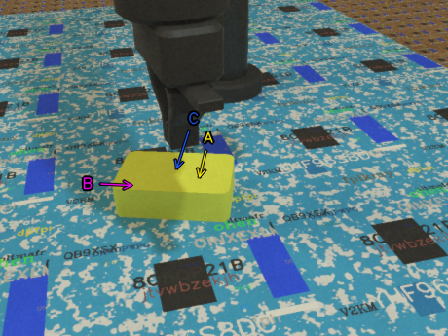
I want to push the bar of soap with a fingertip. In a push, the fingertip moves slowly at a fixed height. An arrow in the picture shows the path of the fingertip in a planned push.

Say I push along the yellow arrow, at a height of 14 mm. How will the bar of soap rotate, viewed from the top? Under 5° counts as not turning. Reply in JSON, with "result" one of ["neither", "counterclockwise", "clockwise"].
{"result": "clockwise"}
